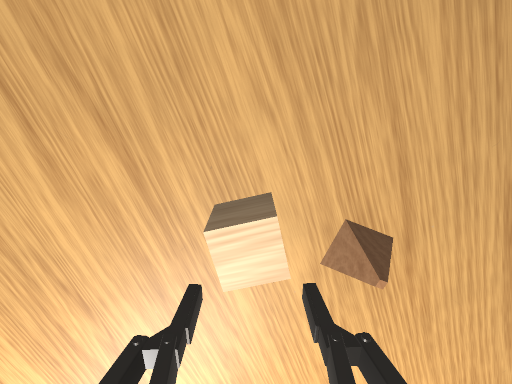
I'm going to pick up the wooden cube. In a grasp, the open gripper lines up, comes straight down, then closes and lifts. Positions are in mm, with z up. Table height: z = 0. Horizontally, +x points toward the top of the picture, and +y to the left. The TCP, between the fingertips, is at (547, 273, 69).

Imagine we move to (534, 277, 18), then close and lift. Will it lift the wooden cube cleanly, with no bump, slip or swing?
No

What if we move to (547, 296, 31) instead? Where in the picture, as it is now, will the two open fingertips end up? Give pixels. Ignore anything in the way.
(183, 259) and (265, 258)

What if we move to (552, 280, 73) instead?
(190, 289) and (294, 289)

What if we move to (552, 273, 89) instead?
(194, 309) and (309, 308)

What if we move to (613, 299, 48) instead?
(163, 190) and (264, 190)
